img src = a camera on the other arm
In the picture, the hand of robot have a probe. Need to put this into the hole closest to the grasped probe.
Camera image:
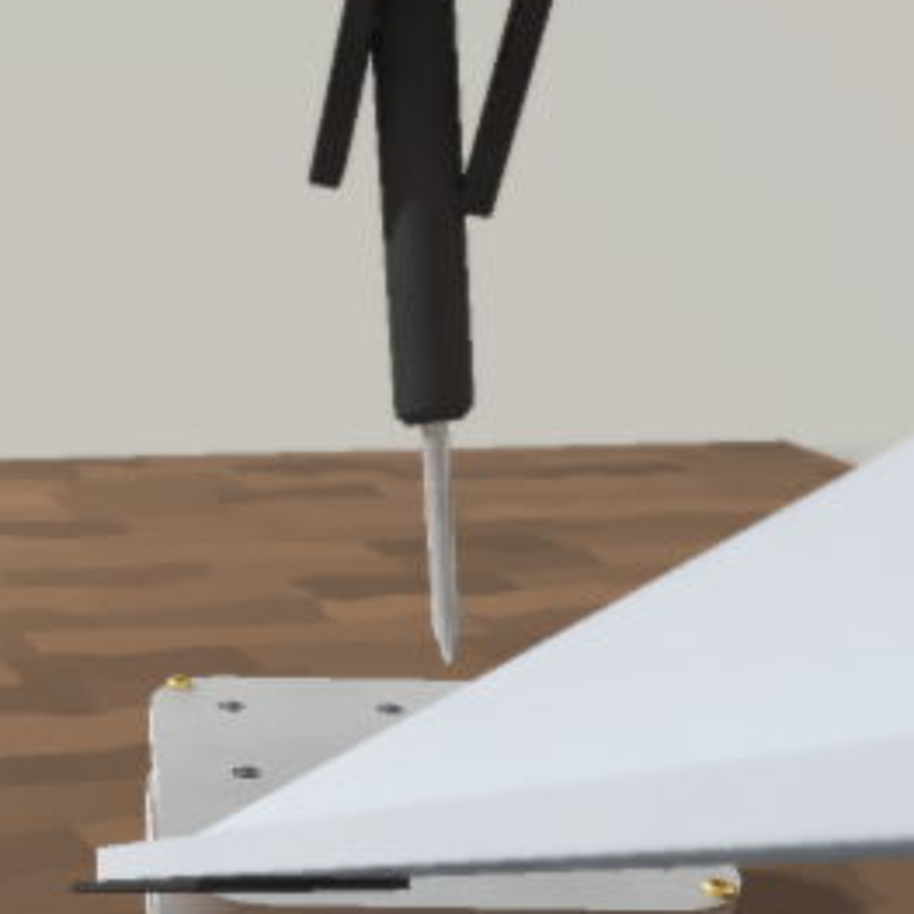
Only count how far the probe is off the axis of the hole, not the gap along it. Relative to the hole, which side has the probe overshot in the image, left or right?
Right

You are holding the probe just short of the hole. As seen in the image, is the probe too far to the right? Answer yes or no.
Yes

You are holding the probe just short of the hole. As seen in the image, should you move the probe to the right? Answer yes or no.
No

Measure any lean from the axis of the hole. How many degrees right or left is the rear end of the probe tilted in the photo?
11° left.

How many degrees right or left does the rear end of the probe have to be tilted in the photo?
11° right.

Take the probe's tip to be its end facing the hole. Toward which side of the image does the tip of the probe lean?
Right

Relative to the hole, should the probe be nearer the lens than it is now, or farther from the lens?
Farther

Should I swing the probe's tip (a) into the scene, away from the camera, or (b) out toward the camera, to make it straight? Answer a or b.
a

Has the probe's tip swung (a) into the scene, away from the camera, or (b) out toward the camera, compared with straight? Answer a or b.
b

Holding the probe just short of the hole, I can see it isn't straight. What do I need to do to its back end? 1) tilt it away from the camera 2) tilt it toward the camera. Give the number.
2
